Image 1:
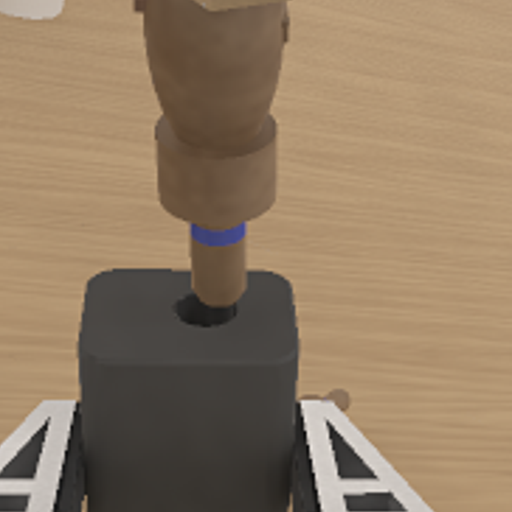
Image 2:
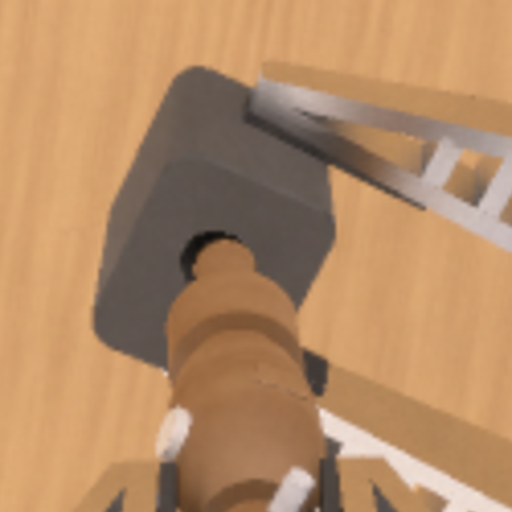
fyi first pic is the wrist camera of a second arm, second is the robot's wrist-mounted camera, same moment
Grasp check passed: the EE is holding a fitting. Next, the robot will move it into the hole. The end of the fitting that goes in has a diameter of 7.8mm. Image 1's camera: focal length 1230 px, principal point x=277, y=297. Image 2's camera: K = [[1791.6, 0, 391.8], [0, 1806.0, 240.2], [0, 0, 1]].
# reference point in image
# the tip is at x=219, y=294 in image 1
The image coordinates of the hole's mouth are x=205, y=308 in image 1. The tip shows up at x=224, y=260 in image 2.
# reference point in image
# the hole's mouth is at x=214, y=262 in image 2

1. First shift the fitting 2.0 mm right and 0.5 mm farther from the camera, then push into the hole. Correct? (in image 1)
Not yet. That move goes the wrong way. Tilt the fitting's back end 5° farther from the camera, pivoting on its tip. Shift the fitting 2.0 mm left and 0.5 mm farther from the camera. Then guide it straight in.
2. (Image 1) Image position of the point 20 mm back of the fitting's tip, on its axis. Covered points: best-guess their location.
x=217, y=174
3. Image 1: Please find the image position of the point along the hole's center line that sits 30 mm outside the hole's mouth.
x=208, y=117
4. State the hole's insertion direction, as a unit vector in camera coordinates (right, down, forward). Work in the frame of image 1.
[-0.05, 0.84, 0.53]
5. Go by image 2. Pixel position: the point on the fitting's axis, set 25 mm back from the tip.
x=236, y=362
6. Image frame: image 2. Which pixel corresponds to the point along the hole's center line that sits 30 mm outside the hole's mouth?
x=211, y=370
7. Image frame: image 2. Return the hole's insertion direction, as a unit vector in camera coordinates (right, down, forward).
[-0.08, -0.40, 0.91]
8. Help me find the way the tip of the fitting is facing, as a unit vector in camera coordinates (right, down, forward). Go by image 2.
[-0.13, -0.46, 0.88]
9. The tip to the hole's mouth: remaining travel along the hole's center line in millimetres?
2.8 mm
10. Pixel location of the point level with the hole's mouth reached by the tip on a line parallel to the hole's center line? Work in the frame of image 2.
x=225, y=251
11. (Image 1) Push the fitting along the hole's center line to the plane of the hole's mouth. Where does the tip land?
x=218, y=310
